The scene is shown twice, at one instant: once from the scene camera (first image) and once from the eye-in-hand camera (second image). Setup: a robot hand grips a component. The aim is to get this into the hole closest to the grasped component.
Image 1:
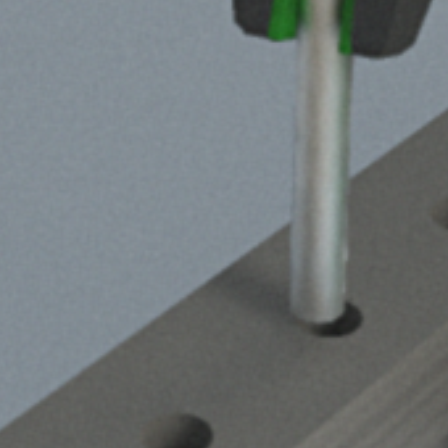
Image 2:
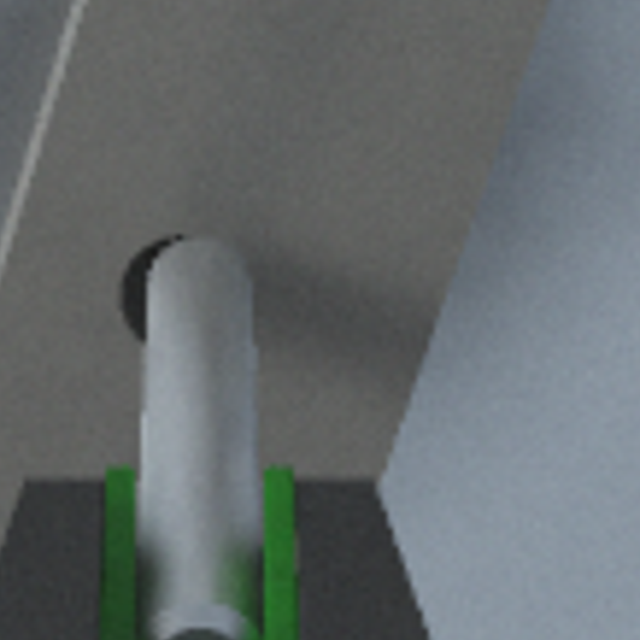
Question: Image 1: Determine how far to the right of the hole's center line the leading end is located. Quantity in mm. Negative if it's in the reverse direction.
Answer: -1.2

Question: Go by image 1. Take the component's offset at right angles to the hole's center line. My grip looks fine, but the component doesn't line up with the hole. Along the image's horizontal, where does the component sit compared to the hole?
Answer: To the left of it.

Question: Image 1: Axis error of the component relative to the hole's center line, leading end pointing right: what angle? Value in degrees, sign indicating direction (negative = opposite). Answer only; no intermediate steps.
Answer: 0.6

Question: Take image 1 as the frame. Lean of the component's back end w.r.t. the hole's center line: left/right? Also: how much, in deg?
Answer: Left, 0.6 deg

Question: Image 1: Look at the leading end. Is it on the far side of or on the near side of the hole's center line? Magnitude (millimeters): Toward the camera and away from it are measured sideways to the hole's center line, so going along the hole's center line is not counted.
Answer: Near side, 1.1 mm

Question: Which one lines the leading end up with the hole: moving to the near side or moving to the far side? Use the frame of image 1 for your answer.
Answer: Far side
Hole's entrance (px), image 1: [328, 317]
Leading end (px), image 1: [316, 312]
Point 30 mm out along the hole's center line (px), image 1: [342, 32]
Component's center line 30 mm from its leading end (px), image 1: [325, 24]
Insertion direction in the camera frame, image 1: [-0.03, 0.85, 0.52]
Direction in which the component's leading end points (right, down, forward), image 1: [-0.02, 0.86, 0.52]
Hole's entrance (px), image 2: [183, 296]
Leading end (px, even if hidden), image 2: [199, 279]
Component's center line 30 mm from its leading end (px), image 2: [199, 573]
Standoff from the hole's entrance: 1.3 mm
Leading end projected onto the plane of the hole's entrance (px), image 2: [199, 269]
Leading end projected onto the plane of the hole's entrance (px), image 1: [315, 323]

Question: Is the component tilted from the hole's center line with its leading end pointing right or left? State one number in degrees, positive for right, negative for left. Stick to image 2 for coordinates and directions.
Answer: -0.6
